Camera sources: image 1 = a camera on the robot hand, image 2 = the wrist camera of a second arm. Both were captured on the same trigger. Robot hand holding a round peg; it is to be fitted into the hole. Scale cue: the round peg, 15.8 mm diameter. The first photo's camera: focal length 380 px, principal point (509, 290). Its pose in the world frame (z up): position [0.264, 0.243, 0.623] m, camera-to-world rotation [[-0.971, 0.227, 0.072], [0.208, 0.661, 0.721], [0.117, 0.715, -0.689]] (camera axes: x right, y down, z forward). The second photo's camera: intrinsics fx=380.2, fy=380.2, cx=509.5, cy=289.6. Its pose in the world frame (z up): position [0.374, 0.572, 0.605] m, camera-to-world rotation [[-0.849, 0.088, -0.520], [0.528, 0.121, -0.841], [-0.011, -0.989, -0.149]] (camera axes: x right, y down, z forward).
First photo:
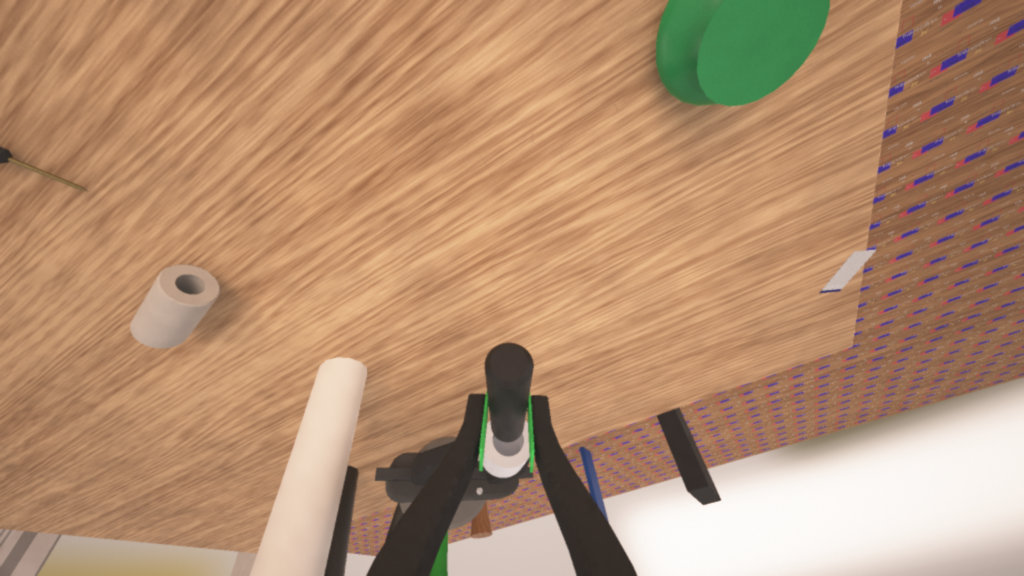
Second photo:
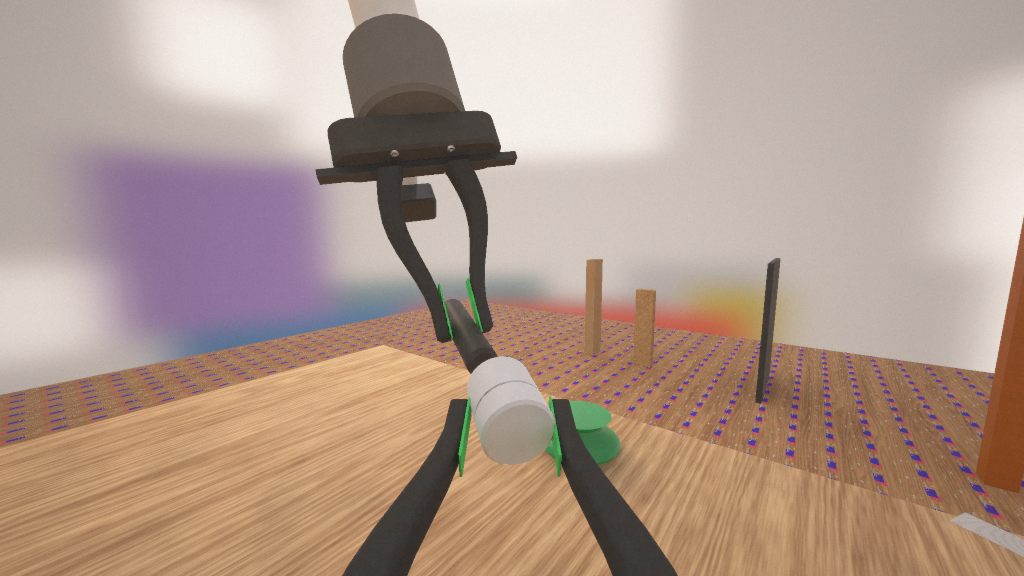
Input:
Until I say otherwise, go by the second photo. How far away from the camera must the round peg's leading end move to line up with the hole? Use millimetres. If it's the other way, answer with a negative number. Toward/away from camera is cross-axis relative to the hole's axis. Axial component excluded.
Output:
-0.6
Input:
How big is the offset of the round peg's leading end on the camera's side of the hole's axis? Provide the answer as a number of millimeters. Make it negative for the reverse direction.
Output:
-0.6
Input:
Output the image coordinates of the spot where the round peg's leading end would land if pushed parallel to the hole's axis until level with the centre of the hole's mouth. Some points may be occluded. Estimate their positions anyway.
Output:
(493, 389)
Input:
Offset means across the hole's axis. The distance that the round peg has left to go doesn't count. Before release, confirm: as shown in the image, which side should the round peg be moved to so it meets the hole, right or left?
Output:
Right
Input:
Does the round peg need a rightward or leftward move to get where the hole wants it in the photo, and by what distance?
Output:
Rightward, 2.8 mm
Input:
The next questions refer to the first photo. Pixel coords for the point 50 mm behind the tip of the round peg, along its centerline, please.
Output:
(508, 390)
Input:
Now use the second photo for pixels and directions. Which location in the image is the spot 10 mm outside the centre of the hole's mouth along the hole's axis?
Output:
(493, 373)
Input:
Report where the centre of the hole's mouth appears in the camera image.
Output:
(498, 385)
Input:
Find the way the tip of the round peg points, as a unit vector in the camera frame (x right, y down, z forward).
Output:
[0.34, 0.30, -0.89]
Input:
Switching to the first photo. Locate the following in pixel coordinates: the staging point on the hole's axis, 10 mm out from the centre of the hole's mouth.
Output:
(510, 434)
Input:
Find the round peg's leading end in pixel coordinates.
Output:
(507, 426)
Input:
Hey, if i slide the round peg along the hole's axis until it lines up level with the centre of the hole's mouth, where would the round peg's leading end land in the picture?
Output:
(503, 437)
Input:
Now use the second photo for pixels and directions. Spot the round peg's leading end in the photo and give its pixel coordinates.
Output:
(483, 364)
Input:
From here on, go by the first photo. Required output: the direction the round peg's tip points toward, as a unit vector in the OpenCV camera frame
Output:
[-0.01, 0.56, 0.83]
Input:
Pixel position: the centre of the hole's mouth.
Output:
(508, 439)
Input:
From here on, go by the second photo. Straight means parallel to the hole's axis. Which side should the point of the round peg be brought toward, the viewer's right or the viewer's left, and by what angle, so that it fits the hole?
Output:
The viewer's left, 5.0°
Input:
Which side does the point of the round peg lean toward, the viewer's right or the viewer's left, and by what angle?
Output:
The viewer's right, 5.0°
